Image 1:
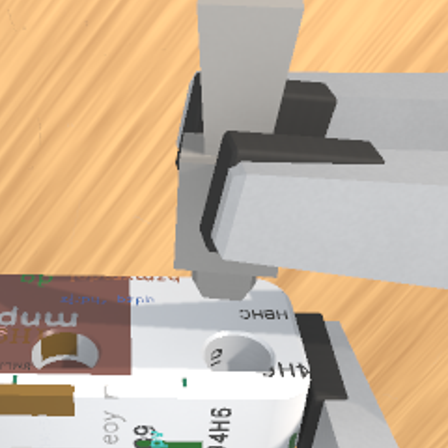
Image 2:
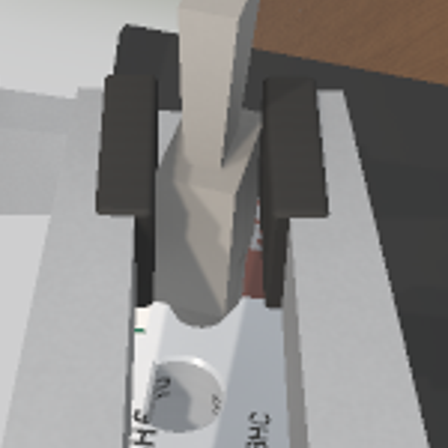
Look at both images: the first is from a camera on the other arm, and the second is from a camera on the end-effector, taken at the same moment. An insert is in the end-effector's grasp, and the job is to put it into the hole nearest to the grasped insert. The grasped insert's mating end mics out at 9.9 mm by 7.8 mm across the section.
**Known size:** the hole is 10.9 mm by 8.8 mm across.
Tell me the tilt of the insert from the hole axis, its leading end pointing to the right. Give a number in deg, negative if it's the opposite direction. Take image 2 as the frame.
-1

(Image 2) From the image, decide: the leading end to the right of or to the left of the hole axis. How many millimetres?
right, 2.2 mm

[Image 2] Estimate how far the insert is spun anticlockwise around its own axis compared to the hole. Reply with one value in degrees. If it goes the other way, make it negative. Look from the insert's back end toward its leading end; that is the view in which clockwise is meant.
-8

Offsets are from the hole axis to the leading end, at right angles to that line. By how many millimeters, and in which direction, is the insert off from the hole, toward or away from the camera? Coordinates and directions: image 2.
3.2 mm away from the camera

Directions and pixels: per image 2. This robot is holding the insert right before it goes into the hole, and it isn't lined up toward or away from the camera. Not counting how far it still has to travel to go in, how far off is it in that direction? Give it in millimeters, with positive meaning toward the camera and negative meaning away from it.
-3.2 mm
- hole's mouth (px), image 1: [238, 354]
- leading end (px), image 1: [222, 291]
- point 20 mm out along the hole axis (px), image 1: [251, 255]
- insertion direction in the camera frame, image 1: [0.00, 0.82, 0.57]
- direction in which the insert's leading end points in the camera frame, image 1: [0.01, 0.83, 0.56]
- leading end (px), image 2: [200, 306]
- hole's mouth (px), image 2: [178, 392]
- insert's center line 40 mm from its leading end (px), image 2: [220, 30]
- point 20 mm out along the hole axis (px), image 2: [183, 273]
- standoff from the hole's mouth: 11.5 mm
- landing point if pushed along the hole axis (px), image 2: [196, 373]
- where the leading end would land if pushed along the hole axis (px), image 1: [216, 346]
